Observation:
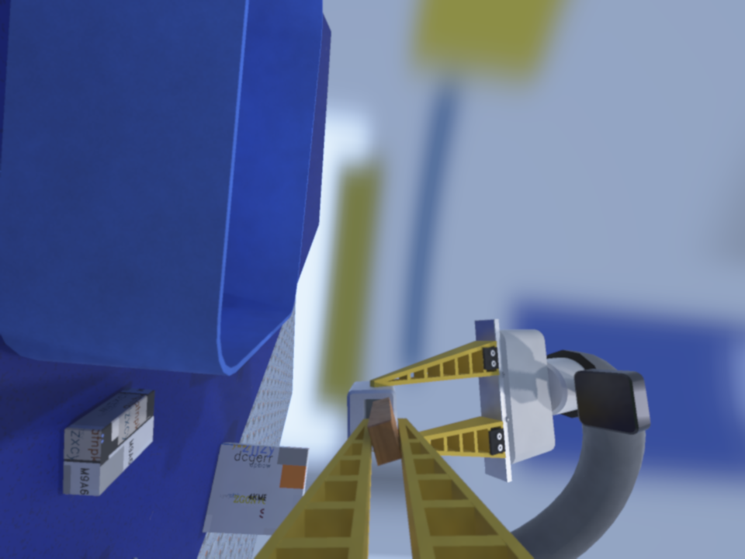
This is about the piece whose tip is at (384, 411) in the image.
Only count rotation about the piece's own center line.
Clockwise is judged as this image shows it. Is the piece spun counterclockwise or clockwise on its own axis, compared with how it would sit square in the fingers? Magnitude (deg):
15 degrees counterclockwise
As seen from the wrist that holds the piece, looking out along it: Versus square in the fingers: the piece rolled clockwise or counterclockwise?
Counterclockwise
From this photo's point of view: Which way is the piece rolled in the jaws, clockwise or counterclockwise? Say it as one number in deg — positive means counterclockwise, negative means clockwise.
15
